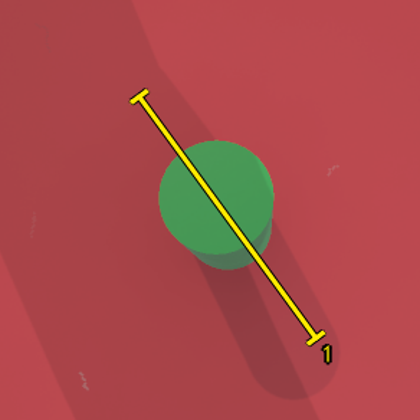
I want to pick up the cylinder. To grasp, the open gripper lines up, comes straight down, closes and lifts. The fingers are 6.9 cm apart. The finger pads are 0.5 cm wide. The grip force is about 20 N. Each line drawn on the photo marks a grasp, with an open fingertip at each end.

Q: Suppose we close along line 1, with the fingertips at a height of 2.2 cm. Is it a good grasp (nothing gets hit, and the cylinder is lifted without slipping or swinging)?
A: Yes.
